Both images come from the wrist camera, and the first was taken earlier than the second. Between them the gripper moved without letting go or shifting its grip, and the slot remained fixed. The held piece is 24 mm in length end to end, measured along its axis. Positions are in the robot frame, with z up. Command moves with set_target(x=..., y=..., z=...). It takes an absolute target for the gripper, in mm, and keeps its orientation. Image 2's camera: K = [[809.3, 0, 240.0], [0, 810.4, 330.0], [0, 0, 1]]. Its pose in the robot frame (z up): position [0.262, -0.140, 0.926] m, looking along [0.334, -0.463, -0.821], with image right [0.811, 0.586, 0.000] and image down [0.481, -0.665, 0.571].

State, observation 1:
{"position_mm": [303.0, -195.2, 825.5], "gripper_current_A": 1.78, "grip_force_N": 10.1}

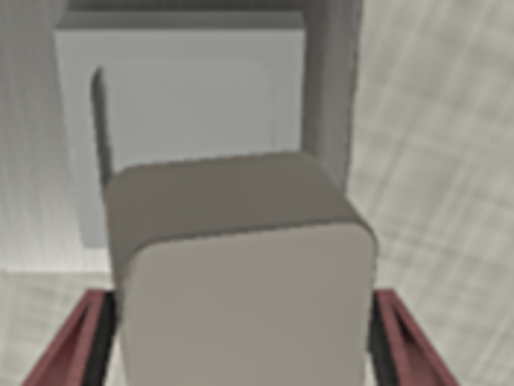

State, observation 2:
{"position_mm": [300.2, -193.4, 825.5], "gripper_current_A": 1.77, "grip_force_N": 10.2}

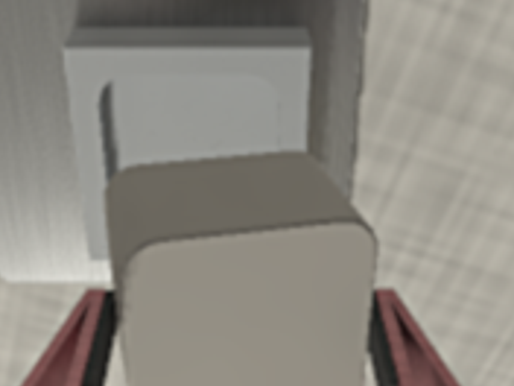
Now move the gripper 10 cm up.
set_target(x=300.2, y=-193.4, z=925.5)
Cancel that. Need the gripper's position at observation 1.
[303.0, -195.2, 825.5]
